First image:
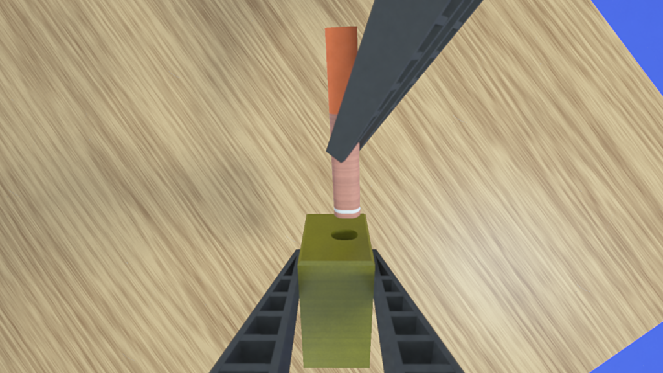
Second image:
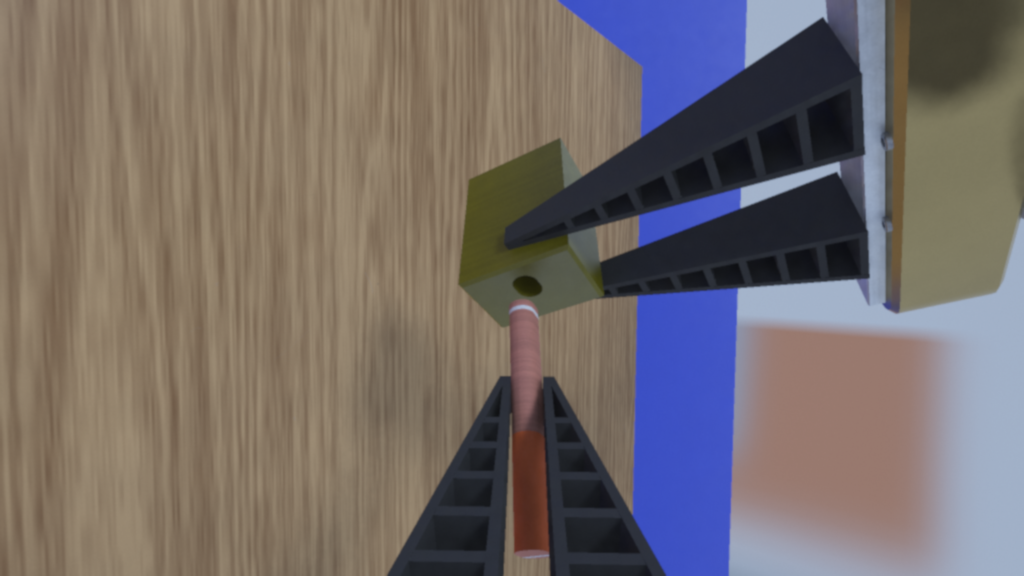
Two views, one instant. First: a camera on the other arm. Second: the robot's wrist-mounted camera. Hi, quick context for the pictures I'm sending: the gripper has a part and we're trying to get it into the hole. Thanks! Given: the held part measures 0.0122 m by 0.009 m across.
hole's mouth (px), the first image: [344, 234]
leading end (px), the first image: [347, 213]
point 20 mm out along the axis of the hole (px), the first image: [344, 196]
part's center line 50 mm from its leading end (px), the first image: [343, 105]
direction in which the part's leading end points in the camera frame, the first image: [0.05, 0.91, 0.40]
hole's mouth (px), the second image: [527, 286]
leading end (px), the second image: [523, 309]
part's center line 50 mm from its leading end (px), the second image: [529, 447]
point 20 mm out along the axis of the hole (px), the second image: [528, 331]
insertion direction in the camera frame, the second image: [0.01, -0.78, 0.63]
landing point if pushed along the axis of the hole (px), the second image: [523, 285]
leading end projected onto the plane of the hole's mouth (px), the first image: [346, 233]

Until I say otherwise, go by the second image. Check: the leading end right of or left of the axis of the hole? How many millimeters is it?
left, 1.5 mm

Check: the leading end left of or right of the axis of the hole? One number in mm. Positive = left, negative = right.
+1.5

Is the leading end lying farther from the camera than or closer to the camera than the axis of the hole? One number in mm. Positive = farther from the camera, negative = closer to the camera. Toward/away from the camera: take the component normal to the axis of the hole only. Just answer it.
-0.6

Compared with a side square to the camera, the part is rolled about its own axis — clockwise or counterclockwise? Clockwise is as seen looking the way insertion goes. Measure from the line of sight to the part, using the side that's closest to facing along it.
counterclockwise

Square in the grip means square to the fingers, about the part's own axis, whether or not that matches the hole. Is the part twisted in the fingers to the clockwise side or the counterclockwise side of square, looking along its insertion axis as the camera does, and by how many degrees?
the counterclockwise side, 22.6 degrees

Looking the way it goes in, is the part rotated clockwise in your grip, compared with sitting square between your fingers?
No

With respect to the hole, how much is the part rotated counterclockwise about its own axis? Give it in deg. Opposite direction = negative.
-5.7

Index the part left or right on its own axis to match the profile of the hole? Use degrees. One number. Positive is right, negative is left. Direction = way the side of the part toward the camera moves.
-5.7

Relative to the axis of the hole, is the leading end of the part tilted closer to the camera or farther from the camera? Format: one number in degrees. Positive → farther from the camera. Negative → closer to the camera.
-1.6

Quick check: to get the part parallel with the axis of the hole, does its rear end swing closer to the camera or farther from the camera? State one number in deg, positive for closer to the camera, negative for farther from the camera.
+1.6

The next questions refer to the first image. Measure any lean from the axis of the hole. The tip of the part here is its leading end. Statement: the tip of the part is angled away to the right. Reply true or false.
true

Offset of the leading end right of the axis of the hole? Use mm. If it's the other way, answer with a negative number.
+1.2
